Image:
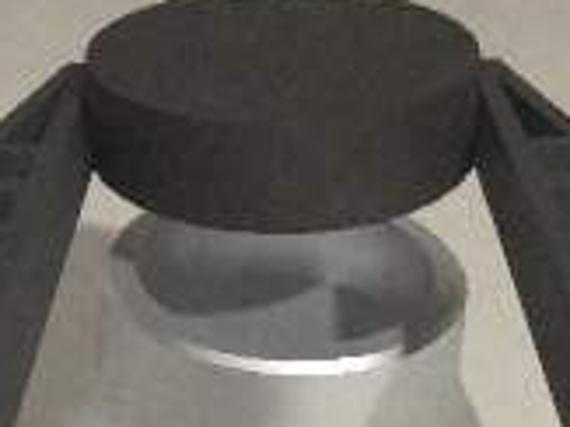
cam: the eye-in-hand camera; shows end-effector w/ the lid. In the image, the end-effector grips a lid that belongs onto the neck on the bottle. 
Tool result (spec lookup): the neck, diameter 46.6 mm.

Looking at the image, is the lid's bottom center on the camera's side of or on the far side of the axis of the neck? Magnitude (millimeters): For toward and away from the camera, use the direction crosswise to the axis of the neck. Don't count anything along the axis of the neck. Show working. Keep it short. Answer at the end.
Bottom at (283, 142), neck at (284, 260)
Gap along the axis ≈ 12.0 mm
Pushed straight on, it lands at (278, 224)
Its miss has a component of 35.9 px away from the camera
Scale that way ≈ 3.69 px/mm
Offset = 35.9 / 3.69 = 9.7 mm
Answer: 9.7 mm to the far side
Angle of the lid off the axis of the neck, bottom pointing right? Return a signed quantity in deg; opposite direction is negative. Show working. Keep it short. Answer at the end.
Bottom at (283, 142)
10 mm back along its center line: (282, 71)
If it were straight, that would be at (287, 71)
The difference has a component of 4.8 px left
At about 7.66 px/mm, that's 4.8 / 7.66 = 0.6 mm
Its top leans asin(0.6 / 10) = 3° that way, so its bottom points right
Answer: 3
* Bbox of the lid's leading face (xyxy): [92, 73, 475, 235]
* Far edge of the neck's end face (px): (288, 183)
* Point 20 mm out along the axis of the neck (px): (293, 115)
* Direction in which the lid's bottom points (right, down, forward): [0.01, 0.96, 0.27]
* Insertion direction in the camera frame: [-0.05, 0.96, 0.27]
